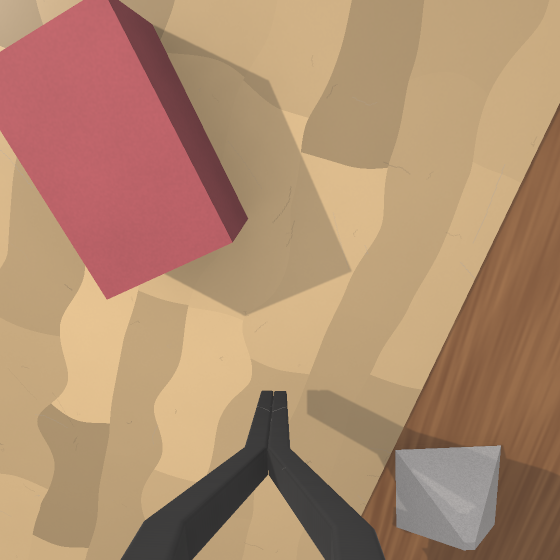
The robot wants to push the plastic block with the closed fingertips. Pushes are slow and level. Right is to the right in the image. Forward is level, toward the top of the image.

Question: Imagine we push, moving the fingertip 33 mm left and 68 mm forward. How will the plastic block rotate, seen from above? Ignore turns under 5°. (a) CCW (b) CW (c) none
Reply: c
